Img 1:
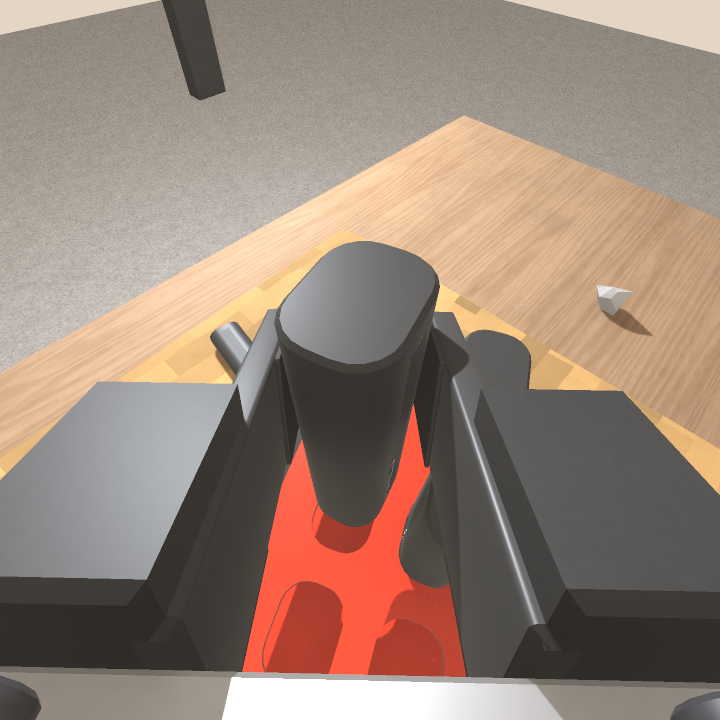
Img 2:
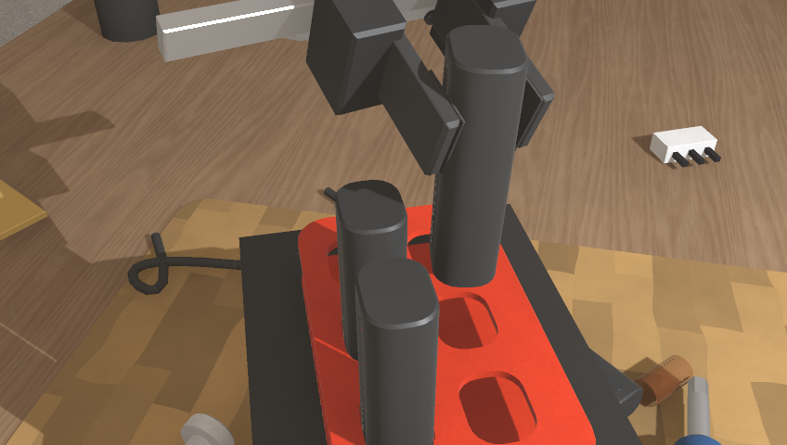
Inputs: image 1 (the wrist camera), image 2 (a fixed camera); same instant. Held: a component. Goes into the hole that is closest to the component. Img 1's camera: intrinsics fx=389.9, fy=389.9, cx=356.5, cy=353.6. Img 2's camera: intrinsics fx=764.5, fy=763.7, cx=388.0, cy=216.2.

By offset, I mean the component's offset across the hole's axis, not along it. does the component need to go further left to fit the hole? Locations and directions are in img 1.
yes

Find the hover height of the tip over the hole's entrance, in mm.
26.2 mm

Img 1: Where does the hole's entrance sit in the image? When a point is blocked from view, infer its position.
(346, 509)

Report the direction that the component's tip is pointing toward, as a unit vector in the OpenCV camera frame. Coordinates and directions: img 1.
[0.00, 0.62, 0.79]

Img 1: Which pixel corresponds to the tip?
(357, 479)

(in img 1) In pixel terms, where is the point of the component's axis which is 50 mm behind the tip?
(359, 369)

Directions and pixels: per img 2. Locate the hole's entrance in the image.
(463, 319)

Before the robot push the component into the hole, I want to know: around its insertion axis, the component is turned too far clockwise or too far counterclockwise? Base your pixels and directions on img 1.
Too far clockwise

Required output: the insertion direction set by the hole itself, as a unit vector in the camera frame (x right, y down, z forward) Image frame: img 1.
[-0.02, 0.58, 0.82]

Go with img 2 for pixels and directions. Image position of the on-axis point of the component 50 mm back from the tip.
(479, 108)

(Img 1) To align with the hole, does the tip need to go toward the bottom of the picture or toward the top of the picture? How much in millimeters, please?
Down, 1.2 mm

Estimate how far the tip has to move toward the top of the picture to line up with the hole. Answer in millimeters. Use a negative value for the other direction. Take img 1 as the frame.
-1.2

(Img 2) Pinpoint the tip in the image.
(461, 259)

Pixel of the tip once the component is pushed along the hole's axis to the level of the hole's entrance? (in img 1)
(356, 505)

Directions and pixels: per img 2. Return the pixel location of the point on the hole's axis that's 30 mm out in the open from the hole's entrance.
(468, 243)

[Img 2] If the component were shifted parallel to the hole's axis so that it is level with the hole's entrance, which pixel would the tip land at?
(457, 325)

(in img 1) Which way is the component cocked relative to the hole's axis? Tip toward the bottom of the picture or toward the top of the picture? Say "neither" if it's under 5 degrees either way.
neither

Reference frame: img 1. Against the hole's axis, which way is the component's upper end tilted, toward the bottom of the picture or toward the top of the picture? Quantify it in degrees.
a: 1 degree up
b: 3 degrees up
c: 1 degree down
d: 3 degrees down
b

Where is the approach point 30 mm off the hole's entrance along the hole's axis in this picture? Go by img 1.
(345, 479)

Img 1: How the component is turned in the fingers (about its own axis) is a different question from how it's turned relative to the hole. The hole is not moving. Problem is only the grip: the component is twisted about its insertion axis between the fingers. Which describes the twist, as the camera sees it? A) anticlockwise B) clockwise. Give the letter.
B

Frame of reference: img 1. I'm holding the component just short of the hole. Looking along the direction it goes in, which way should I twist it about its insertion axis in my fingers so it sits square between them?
Counterclockwise

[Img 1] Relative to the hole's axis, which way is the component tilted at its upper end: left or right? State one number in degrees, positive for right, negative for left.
-1

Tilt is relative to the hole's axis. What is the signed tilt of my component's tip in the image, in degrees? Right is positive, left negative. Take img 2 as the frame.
-2°

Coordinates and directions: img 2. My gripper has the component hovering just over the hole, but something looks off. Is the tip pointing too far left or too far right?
Too far left.
